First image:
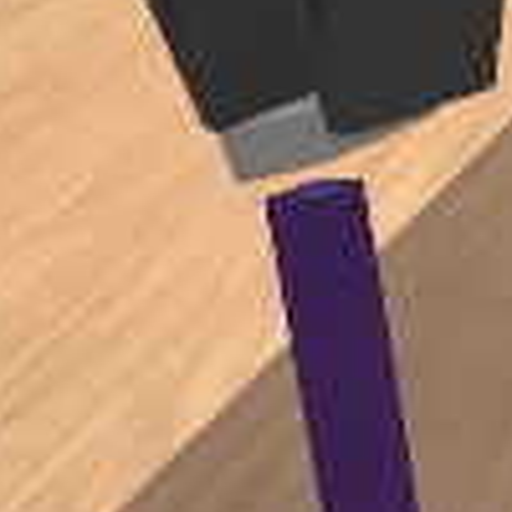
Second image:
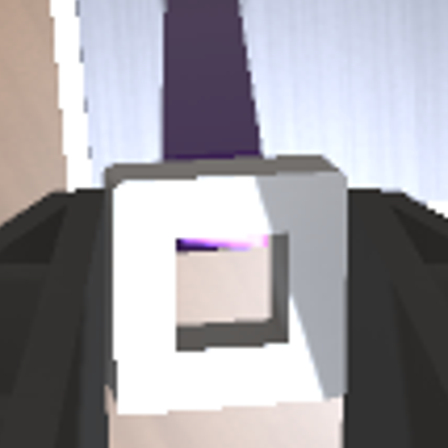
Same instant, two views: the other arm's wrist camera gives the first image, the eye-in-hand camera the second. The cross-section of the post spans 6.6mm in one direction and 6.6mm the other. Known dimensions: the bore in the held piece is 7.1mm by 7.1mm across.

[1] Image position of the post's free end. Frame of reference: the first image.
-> (313, 189)
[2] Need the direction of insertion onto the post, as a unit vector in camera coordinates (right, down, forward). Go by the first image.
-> [0.18, 0.92, 0.34]
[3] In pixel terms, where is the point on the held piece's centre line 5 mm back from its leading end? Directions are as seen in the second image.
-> (232, 292)
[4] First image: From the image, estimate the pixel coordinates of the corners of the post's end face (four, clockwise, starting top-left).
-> (263, 198), (313, 179), (364, 180), (313, 200)
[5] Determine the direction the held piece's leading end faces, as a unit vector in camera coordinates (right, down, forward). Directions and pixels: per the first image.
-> [0.35, 0.91, 0.22]
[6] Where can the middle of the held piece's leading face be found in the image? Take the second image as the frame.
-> (215, 268)
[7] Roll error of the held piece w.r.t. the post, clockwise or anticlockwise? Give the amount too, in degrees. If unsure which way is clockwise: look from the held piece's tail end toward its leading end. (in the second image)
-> 4.1° clockwise
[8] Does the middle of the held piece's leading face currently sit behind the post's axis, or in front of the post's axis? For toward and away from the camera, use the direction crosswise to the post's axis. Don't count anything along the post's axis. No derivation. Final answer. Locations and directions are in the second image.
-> behind
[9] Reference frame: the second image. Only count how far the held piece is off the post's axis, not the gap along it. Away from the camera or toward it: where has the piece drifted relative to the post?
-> Away from it
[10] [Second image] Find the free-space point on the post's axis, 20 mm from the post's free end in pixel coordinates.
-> (222, 323)
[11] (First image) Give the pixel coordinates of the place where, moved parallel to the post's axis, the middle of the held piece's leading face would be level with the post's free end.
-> (341, 179)
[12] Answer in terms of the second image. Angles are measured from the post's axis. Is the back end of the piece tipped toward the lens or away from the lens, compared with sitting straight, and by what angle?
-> Toward the lens, 3.5°
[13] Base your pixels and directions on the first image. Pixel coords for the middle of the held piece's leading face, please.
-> (336, 149)
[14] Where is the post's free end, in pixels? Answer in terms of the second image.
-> (214, 202)
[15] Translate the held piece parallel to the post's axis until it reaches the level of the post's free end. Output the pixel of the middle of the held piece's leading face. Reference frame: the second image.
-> (214, 253)
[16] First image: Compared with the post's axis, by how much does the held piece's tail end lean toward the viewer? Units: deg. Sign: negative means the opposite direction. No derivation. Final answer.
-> -5.8
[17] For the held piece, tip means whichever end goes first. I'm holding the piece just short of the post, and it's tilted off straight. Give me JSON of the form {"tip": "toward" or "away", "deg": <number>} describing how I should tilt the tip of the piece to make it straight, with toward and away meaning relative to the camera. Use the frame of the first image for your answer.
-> {"tip": "away", "deg": 5.8}
